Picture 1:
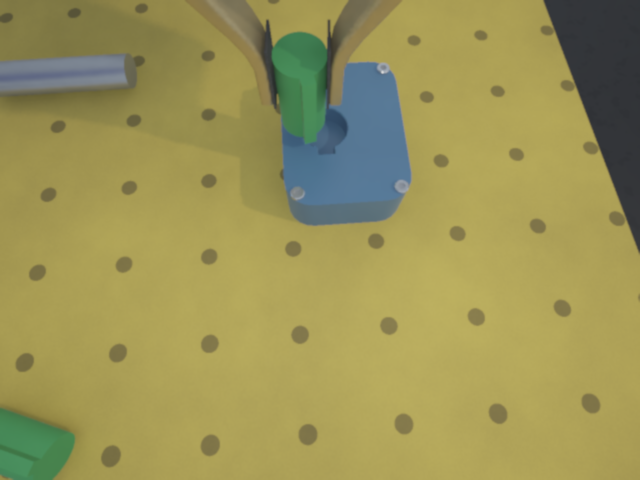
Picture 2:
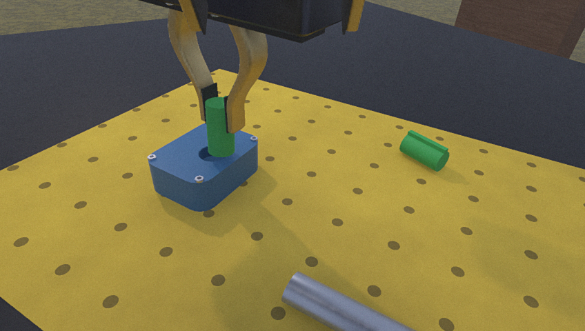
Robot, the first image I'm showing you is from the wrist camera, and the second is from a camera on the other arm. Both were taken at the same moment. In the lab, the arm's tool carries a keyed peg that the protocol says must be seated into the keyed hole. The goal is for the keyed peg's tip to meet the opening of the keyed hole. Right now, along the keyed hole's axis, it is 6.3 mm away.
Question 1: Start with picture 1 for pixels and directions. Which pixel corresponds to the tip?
(303, 117)

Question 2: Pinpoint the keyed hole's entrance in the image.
(324, 127)

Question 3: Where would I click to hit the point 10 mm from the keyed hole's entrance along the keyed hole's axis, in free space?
(324, 113)

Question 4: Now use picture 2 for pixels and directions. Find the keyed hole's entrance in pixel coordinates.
(213, 153)

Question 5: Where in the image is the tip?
(221, 150)

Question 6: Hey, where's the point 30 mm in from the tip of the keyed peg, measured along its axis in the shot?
(220, 111)

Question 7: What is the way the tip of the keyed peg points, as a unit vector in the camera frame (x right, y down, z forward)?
[-0.07, 0.84, 0.54]

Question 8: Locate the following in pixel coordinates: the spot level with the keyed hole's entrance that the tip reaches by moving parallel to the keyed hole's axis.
(222, 157)

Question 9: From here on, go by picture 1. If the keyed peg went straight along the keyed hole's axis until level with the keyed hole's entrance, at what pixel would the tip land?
(304, 126)

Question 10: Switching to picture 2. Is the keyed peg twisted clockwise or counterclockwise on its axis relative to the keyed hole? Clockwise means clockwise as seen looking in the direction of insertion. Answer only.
counterclockwise

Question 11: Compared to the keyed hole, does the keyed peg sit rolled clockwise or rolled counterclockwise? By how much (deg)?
counterclockwise, 11°

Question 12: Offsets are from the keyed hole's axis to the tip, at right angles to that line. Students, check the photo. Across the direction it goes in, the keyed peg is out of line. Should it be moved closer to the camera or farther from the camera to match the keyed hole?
Farther

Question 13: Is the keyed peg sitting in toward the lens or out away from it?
in

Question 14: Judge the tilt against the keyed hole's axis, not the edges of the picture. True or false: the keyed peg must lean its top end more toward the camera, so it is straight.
True

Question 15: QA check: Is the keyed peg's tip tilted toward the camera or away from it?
The tip is tilted 2° toward the camera.

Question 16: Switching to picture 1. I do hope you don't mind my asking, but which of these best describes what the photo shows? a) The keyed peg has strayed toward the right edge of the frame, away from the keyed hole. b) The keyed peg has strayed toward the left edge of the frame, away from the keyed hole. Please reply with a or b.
b

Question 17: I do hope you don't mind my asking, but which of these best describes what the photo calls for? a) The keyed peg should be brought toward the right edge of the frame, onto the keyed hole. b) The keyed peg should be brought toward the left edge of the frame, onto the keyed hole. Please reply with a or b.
a
